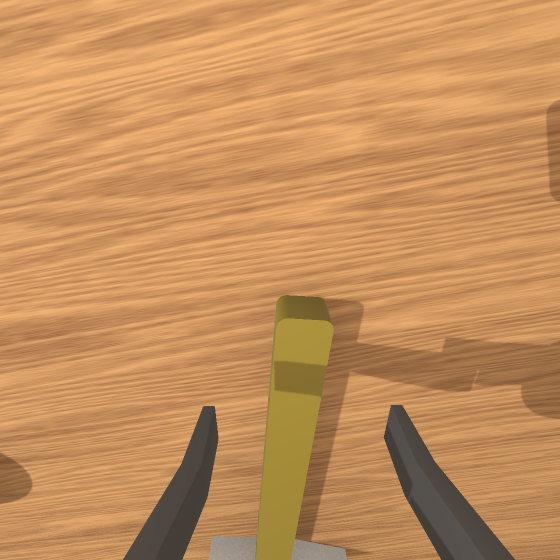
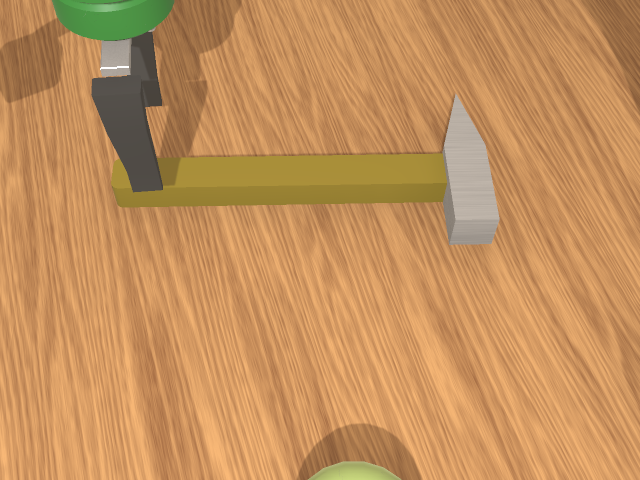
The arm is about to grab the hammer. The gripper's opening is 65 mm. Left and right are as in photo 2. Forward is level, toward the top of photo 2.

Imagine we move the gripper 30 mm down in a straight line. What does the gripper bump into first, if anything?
Nothing
